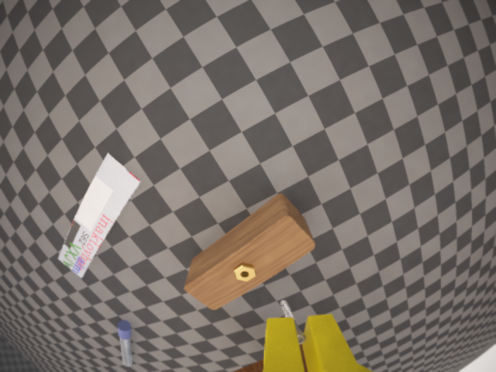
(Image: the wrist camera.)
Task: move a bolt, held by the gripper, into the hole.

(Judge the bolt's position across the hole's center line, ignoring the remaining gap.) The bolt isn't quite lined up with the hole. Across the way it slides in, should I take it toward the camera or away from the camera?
toward

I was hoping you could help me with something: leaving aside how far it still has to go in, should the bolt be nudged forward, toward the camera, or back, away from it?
forward

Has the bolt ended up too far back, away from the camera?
Yes

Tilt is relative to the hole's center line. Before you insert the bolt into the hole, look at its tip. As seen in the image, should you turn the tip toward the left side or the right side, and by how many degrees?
The right side, 5.7 degrees

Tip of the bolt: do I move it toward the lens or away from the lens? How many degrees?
Toward the lens, 17.5°

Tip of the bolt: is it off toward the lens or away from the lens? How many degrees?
Away from the lens, 17.5°

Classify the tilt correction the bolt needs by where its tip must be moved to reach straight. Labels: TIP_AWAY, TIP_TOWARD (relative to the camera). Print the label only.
TIP_TOWARD

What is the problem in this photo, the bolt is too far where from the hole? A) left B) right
B

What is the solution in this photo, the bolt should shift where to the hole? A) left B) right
A

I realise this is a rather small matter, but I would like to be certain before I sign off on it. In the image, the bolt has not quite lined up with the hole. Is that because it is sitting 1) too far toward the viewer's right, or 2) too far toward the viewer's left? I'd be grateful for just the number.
1
